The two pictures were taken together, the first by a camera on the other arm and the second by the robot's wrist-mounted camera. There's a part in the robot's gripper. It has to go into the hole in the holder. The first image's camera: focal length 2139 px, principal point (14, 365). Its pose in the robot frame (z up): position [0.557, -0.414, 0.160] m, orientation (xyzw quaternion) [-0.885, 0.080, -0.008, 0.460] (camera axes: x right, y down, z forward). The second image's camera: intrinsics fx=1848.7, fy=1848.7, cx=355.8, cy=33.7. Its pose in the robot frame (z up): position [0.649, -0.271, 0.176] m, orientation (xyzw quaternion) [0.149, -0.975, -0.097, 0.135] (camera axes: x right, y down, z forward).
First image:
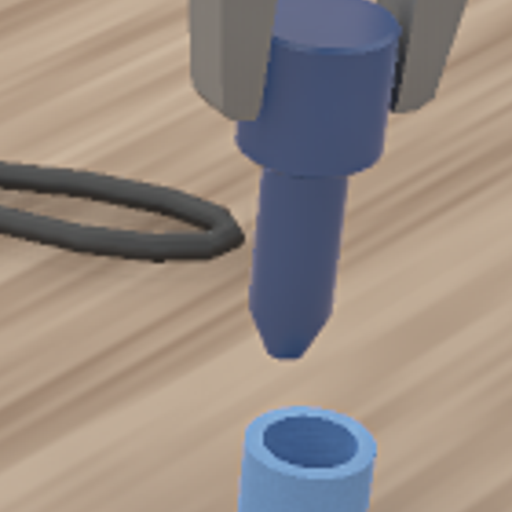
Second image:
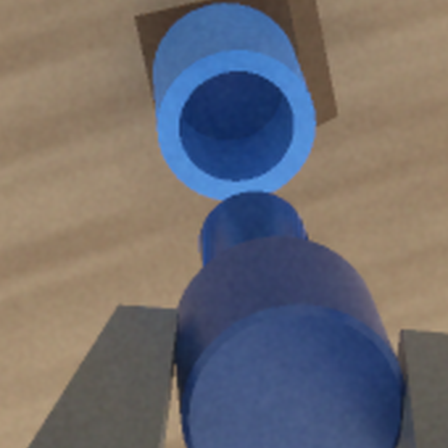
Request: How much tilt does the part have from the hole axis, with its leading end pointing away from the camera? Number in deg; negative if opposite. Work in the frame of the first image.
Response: +1.4
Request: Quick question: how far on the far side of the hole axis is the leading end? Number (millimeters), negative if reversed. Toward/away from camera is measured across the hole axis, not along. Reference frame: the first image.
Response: +4.5
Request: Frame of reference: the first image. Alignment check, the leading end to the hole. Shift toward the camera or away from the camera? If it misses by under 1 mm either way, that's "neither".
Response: toward
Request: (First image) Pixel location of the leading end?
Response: (285, 350)
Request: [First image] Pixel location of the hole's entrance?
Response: (310, 441)
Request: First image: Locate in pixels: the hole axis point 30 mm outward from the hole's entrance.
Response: (340, 193)
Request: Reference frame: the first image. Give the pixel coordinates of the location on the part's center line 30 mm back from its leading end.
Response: (314, 97)
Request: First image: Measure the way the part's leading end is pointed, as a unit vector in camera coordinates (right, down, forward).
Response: [-0.03, 0.84, 0.54]
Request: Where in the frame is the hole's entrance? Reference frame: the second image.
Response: (236, 126)
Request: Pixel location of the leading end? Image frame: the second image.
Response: (247, 221)
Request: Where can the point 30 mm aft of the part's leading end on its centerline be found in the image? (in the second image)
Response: (282, 361)
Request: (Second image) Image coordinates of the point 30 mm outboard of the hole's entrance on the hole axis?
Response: (263, 248)
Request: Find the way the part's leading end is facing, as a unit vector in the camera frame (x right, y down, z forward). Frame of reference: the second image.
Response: [-0.14, -0.23, 0.96]
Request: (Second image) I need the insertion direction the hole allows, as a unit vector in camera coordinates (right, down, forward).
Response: [-0.13, -0.25, 0.96]
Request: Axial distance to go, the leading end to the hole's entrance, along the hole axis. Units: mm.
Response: 8.4 mm
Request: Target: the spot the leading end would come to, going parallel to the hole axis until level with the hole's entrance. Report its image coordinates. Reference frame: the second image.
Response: (241, 188)
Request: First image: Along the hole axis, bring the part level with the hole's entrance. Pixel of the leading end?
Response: (277, 415)
